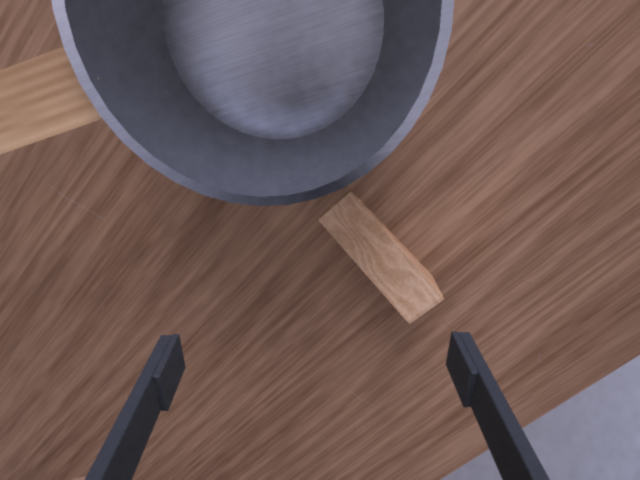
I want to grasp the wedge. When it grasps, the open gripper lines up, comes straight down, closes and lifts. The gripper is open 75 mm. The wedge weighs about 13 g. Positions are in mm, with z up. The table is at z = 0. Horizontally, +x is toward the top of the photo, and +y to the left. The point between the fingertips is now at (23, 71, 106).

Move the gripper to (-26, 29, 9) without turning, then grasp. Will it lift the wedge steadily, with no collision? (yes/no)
no
